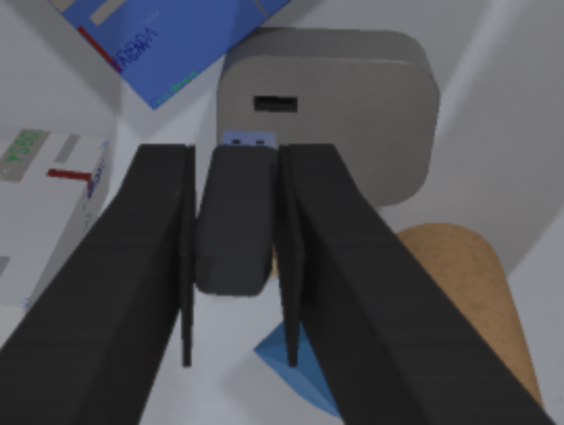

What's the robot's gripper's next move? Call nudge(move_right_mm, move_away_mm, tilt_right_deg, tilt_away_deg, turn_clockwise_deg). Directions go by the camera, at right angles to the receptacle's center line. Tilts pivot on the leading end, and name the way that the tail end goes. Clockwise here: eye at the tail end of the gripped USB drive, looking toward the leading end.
nudge(5.3, 6.9, 0, 0, 0)
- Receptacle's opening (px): (275, 104)
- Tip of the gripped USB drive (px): (249, 139)
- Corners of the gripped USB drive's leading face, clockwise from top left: (223, 129), (276, 131), (275, 149), (223, 146)
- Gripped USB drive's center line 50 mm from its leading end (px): (229, 272)
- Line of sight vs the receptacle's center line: 25 deg
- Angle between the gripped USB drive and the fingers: 6 deg
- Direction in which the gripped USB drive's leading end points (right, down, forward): [0.10, -0.55, 0.83]
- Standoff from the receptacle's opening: 35.8 mm
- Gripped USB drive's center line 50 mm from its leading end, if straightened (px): (229, 271)
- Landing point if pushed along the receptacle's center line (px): (258, 78)
